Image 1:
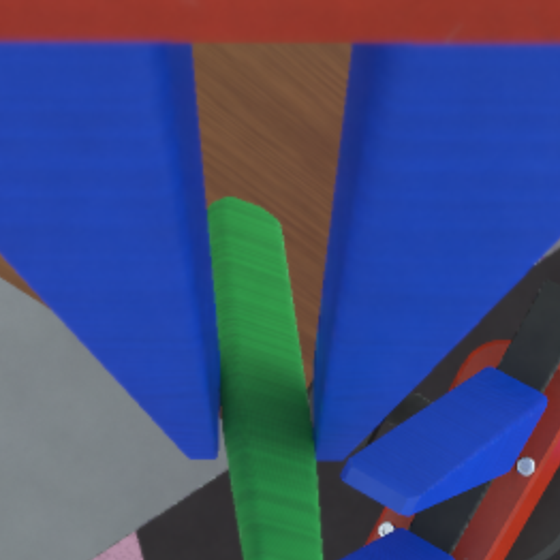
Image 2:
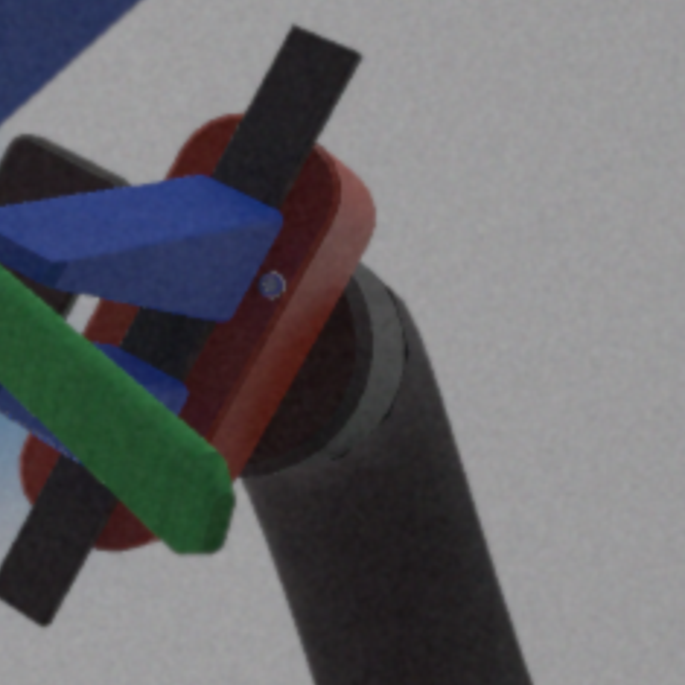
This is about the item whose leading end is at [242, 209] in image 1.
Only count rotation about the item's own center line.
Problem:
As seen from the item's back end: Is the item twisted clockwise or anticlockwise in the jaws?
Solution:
clockwise
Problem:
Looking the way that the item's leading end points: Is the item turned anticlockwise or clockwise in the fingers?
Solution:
clockwise
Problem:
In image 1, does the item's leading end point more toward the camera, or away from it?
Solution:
away
